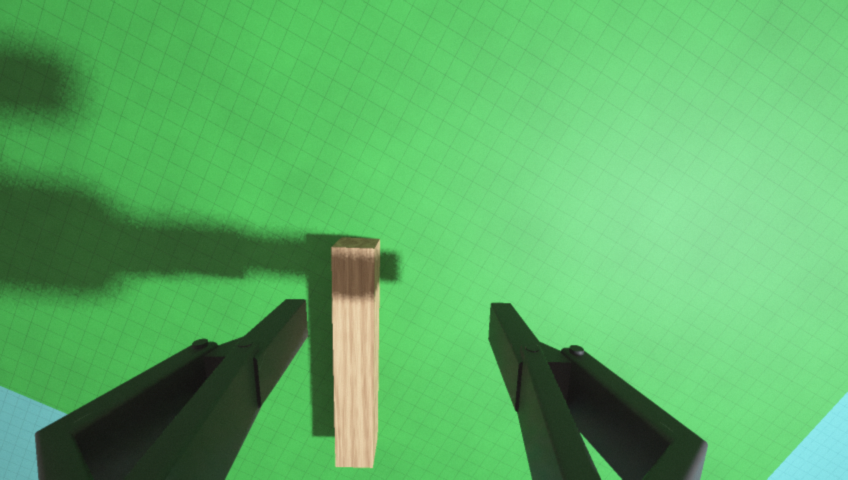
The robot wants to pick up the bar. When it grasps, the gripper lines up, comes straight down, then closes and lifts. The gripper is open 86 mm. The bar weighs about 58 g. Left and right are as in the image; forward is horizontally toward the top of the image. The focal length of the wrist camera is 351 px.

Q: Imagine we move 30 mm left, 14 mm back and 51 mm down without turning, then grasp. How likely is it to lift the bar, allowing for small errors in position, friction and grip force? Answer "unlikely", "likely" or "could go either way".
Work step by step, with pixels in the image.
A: Open fingertips: [286, 303] and [424, 305]
Their height above the table: 16 mm
Way in: clear.
The fingers overlap it by 10 mm from their tips.
Width at the pads: 24 mm
Once gripped, the pads press on it head-on.
Weight: about 58 g
Center of mass: [357, 354], 36 mm horizontally from the middle of where it's gripped
The pads can hold that.
Answer: likely
